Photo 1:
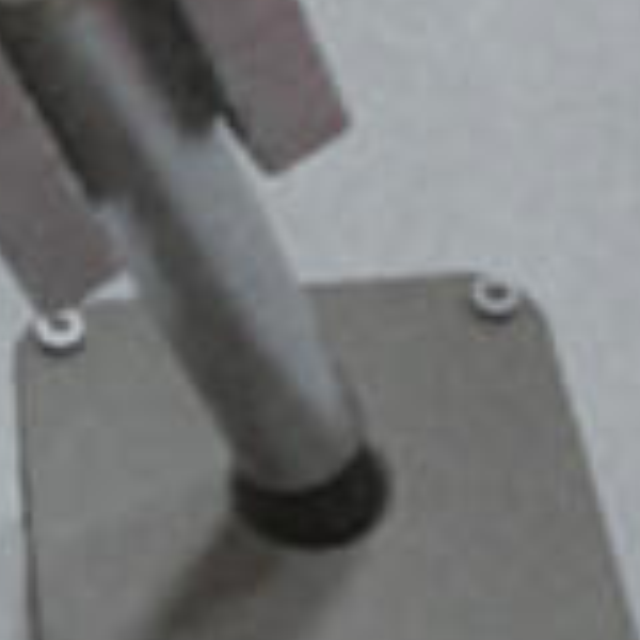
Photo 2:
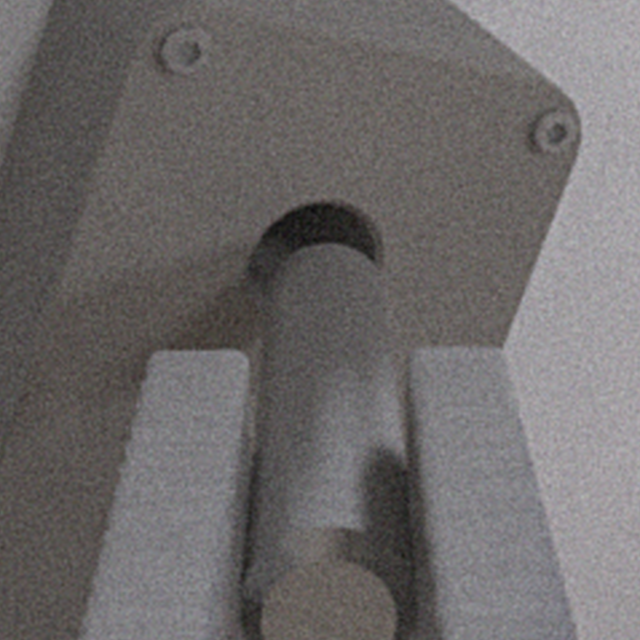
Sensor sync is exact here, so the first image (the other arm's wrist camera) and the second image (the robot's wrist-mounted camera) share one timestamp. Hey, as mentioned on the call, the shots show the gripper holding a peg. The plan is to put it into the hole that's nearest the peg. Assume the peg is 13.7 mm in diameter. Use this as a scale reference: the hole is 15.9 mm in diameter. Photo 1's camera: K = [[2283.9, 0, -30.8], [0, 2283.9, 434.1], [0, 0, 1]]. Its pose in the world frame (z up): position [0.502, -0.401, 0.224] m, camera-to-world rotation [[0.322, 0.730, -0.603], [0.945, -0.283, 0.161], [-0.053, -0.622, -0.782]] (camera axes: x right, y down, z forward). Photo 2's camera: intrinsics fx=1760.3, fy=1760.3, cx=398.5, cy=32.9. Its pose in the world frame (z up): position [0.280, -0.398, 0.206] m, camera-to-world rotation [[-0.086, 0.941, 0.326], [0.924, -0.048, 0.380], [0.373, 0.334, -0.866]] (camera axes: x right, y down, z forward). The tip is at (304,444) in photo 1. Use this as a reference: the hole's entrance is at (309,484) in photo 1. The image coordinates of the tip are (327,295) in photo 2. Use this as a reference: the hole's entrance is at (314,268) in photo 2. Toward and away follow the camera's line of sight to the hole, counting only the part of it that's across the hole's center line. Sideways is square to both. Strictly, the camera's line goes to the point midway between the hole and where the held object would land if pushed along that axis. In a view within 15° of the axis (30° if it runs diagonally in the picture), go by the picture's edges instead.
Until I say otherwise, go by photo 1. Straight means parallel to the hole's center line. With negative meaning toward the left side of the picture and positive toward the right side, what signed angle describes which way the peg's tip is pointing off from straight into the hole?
+21°

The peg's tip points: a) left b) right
b

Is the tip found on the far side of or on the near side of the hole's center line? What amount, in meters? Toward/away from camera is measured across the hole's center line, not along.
near side, 0.0003 m
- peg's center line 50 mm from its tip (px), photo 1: (124,113)
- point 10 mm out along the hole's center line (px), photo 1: (315,424)
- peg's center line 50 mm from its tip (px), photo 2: (328,503)
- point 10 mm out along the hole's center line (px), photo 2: (344,308)
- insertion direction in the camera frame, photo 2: [-0.37, -0.33, 0.87]
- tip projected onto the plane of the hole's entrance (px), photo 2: (306,268)
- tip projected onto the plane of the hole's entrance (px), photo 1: (300,485)

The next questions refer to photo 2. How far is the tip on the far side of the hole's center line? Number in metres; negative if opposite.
-0.0007

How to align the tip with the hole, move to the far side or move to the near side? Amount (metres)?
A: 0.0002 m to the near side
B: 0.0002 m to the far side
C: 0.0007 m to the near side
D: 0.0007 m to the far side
D
